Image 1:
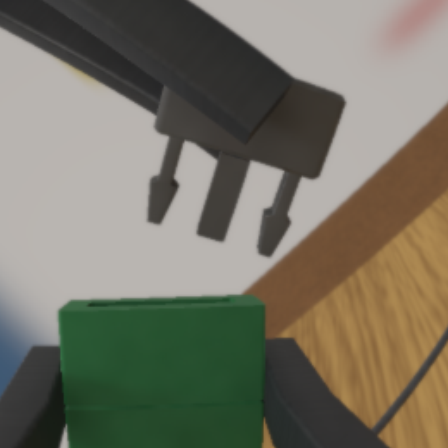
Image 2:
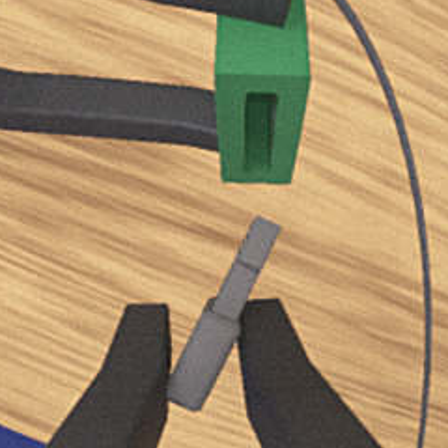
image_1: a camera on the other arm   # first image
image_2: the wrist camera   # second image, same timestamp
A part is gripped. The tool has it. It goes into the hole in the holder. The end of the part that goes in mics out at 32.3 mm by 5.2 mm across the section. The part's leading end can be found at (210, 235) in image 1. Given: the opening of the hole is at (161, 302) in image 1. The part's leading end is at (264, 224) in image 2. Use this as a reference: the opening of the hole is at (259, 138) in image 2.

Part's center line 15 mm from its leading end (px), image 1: (229, 174)
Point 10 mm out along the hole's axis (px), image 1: (159, 257)
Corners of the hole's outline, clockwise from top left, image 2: (244, 92), (278, 93), (269, 174), (243, 173)
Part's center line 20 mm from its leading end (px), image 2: (224, 308)
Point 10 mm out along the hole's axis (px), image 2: (258, 182)
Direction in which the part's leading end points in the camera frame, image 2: [0.43, -0.90, 0.02]
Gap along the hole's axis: 0.0146 m
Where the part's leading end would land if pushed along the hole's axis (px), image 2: (265, 164)
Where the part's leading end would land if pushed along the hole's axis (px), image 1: (211, 299)
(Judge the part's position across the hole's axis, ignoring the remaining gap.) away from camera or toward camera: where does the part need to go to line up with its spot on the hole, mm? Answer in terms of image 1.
toward camera, 2.4 mm
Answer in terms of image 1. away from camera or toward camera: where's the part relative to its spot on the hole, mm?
away from camera, 2.4 mm
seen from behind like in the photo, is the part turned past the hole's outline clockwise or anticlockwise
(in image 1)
clockwise
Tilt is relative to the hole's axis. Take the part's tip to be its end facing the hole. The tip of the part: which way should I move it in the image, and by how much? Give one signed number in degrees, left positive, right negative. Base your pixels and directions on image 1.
-17°
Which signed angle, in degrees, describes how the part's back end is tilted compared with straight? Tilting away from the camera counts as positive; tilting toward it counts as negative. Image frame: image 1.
-24°
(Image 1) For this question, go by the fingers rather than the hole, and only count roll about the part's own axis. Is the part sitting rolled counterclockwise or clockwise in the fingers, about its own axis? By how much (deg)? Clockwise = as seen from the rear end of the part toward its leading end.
3 deg counterclockwise
